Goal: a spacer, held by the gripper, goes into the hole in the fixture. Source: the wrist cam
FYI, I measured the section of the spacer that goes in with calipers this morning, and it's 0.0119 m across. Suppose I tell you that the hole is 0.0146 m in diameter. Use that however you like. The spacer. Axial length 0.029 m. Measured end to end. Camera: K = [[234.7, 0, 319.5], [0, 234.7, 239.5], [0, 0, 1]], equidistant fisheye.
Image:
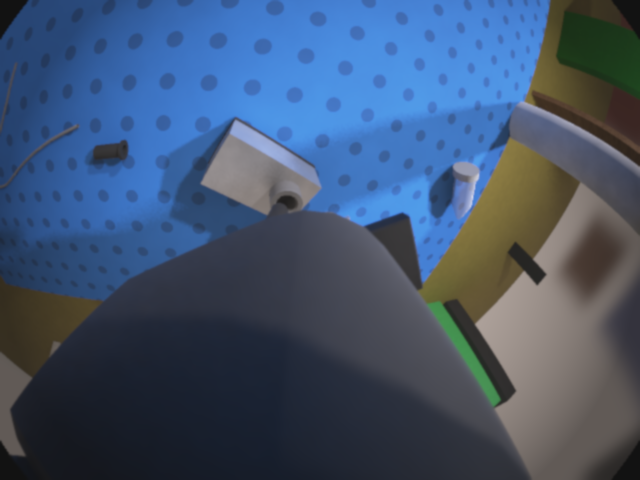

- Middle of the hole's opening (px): (286, 204)
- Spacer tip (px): (279, 211)
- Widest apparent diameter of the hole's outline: 21 px
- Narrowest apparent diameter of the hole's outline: 16 px
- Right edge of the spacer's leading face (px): (288, 210)
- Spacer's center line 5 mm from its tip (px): (278, 214)
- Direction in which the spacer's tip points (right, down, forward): [0.04, -0.54, 0.84]
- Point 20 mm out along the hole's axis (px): (289, 224)
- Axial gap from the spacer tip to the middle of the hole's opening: 7 mm
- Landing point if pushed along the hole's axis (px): (278, 204)
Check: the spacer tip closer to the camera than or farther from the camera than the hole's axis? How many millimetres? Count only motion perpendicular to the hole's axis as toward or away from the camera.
1 mm closer
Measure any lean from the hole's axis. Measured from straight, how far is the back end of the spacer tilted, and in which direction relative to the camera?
14°, toward the camera
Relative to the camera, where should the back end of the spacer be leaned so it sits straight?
Away from the camera
